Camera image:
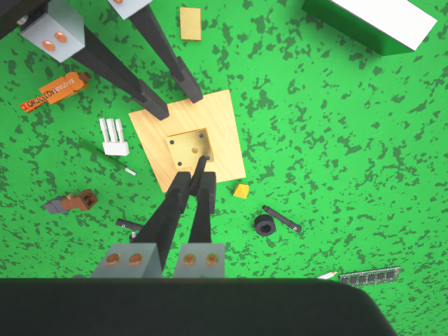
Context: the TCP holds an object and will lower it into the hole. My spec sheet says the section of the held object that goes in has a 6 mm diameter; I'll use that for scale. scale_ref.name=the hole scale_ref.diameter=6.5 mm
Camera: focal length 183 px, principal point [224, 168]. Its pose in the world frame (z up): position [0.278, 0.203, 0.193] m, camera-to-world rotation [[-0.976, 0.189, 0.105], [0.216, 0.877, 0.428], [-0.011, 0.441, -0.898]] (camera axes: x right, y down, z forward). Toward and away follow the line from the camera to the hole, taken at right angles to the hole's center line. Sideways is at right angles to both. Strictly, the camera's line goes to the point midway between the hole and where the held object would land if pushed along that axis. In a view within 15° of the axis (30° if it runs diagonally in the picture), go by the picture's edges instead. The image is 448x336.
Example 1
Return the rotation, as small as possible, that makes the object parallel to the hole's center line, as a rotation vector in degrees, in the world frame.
[-1, 1, 0]

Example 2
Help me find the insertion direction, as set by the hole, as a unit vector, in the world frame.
[0.00, 0.00, -1.00]

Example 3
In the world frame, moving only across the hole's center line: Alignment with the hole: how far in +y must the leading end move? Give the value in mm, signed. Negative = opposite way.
-8.7

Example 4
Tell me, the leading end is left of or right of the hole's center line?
Right

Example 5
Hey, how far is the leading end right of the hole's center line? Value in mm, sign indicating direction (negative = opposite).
11.0

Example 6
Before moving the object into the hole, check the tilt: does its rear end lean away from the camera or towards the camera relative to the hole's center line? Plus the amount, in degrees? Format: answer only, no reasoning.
Towards, 2°

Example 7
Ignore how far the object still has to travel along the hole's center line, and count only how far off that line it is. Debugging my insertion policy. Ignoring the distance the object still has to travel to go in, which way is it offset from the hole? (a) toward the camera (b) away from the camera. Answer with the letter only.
b

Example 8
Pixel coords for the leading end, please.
[203, 158]

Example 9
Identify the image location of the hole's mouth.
[194, 150]

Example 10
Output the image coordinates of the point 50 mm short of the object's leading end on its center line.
[196, 181]

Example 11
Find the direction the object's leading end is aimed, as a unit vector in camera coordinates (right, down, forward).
[0.00, -0.42, 0.91]

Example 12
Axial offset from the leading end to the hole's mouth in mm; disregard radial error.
Can't tell exactly at this size: probably 0 to 12 mm. A closer look would help.

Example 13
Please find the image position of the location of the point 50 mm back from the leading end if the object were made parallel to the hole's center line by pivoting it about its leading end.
[196, 182]

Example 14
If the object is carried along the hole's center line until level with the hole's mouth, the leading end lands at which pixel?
[203, 156]
